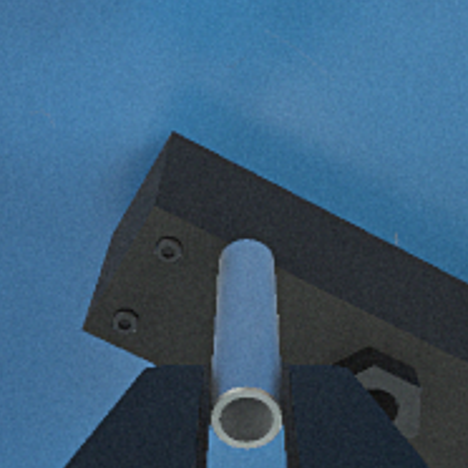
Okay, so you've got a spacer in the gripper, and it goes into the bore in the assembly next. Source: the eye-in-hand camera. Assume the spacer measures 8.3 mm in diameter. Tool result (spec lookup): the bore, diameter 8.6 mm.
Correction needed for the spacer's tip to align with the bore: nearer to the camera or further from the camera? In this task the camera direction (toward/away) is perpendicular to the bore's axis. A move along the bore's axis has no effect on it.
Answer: further
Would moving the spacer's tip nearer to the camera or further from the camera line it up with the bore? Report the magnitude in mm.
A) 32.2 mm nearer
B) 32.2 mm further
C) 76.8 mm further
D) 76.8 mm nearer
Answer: B
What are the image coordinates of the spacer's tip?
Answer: [246, 264]
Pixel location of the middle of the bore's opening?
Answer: [372, 412]
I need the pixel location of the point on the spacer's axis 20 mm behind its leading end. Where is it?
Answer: [246, 354]
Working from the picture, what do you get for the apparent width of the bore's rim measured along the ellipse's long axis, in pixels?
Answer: 52
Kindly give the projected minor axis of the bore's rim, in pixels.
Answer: 43
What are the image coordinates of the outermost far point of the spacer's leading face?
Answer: [250, 288]
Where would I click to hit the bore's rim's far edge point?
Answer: [374, 433]
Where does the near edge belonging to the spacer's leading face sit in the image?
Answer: [242, 239]
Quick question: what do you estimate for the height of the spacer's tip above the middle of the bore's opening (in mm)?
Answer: 3.6
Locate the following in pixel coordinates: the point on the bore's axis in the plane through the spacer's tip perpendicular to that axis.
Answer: [375, 429]
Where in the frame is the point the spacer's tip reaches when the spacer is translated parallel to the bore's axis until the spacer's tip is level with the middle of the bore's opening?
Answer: [246, 251]
